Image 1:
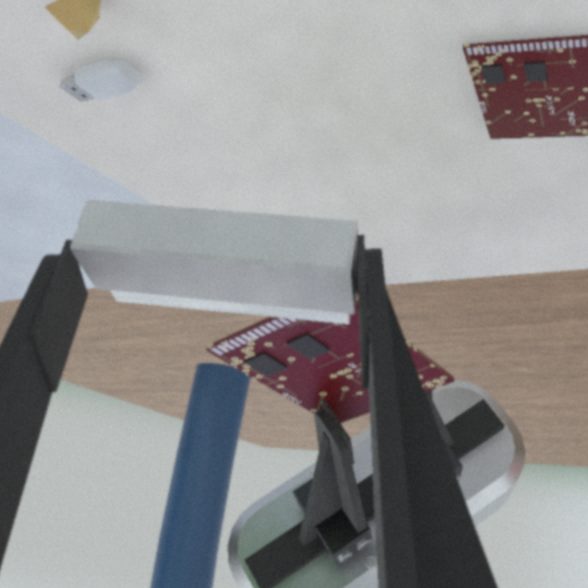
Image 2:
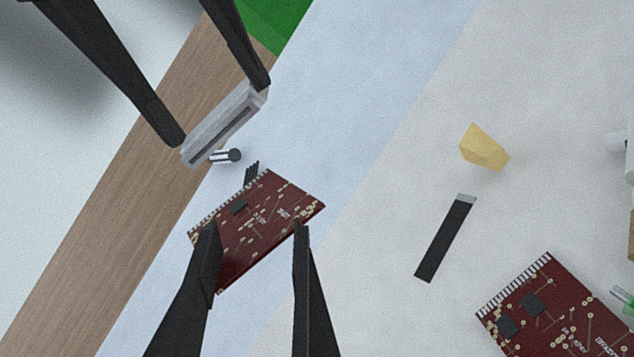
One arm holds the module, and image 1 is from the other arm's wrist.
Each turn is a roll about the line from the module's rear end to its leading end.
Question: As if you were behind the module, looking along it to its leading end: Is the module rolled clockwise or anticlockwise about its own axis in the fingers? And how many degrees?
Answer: Anticlockwise, 31.7°

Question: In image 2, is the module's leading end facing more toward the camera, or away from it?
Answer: Away

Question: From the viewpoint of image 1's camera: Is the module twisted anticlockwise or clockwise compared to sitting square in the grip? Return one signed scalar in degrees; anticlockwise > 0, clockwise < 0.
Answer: -31.7

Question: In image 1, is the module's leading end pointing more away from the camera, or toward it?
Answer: Toward

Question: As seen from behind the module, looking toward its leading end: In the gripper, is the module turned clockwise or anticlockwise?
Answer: Anticlockwise
